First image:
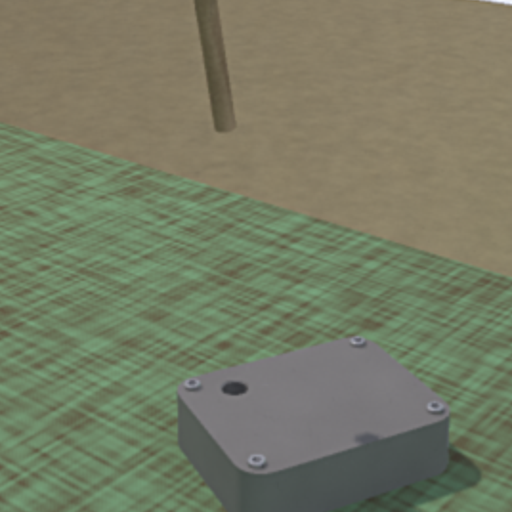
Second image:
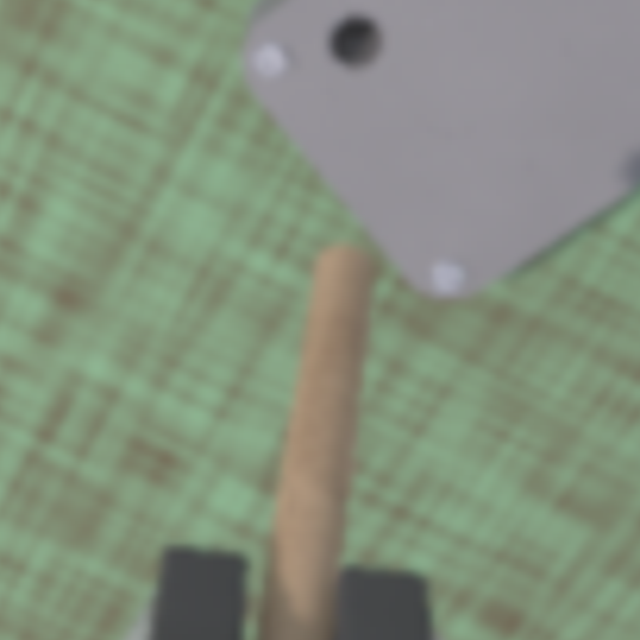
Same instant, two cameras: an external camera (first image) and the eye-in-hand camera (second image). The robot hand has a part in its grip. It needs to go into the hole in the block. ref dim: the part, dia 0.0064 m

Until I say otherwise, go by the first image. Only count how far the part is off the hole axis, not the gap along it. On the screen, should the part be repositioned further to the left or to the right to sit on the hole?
It should be repositioned further to the right.

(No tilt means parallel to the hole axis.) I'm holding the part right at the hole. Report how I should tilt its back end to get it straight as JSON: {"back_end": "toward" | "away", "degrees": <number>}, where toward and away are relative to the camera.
{"back_end": "away", "degrees": 10}

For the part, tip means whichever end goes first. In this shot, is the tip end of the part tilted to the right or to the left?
It's tilted to the right.

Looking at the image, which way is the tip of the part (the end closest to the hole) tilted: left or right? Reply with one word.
right

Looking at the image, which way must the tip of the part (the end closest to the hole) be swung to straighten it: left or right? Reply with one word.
left
